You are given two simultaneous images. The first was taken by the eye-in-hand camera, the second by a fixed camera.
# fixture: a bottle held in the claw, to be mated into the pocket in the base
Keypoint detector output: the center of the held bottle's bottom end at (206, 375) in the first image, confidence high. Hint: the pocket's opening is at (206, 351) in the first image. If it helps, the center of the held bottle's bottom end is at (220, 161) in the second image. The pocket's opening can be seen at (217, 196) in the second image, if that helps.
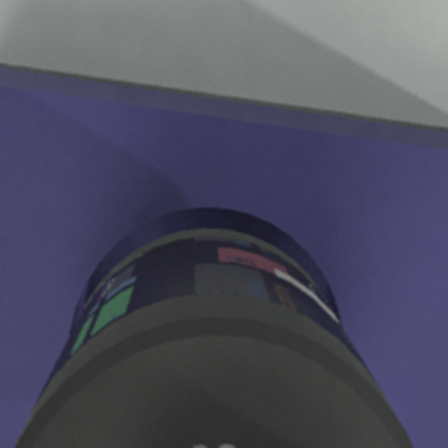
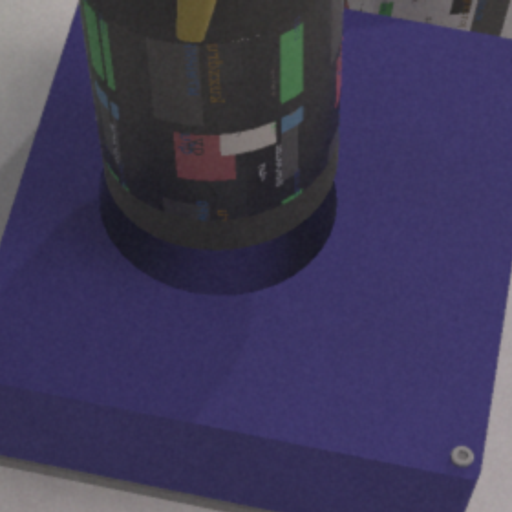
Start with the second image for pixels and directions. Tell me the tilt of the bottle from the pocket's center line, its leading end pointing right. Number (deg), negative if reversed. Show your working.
Leading end at (220, 161)
50 mm back along its center line: (212, 24)
If it were straight, that would be at (232, 28)
The difference has a component of 19.9 px left
At about 4.11 px/mm, that's 19.9 / 4.11 = 4.8 mm
Its back end leans asin(4.8 / 50) = 6° that way, so its leading end points right
So: +6
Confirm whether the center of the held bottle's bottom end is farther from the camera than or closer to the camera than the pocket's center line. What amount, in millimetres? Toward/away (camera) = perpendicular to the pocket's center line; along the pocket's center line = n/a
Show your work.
The second image: leading end at (220, 161), pocket at (217, 196)
The first image: leading end at (206, 375), pocket at (206, 351)
Let g be the gap along the axis, d the offset away from the second image's camera, and s the offset to the right in the second image
s ≈ 0.0 mm
In the second image it looks 9.3 mm out along the axis: 0.62 g + 0.79 d = 9.3
In the first image it looks 0.0 mm across the axis (right is positive): 1.0 d + 0.01 s = 0.0
Solving: g = 15.0 mm, d = 0.0 mm
So: 0.0 mm
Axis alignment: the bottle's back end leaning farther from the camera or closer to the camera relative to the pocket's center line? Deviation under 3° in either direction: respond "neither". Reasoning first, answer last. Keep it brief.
Leading end at (220, 161)
50 mm back along its center line: (212, 24)
If it were straight, that would be at (232, 28)
The difference has a component of 3.2 px farther from the camera
At about 3.11 px/mm, that's 3.2 / 3.11 = 1.0 mm
Its back end leans asin(1.0 / 50) = 1° that way, so its leading end points closer to the camera
So: neither
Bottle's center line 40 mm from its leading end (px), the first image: (208, 436)
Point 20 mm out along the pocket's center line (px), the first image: (205, 384)
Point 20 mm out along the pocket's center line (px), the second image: (221, 149)
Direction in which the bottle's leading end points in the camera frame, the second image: [0.07, 0.48, 0.88]
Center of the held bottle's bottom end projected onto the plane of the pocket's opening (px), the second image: (217, 196)
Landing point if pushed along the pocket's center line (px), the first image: (206, 351)
